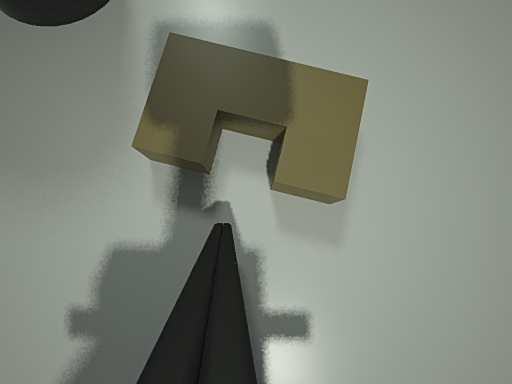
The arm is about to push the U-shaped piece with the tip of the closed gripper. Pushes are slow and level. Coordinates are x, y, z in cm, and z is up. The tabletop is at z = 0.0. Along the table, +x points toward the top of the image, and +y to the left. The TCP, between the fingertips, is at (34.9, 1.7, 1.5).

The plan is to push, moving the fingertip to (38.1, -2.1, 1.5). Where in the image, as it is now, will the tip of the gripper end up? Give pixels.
(319, 151)

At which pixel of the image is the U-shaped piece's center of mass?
(254, 117)

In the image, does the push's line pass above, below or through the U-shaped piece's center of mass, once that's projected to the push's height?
Below it

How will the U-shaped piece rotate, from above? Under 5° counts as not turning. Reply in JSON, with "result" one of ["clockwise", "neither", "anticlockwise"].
{"result": "anticlockwise"}

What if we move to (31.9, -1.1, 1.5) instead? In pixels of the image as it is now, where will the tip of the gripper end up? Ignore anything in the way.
(297, 311)

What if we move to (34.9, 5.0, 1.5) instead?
(137, 230)

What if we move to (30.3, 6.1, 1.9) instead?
(91, 366)

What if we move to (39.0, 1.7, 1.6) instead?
(225, 128)
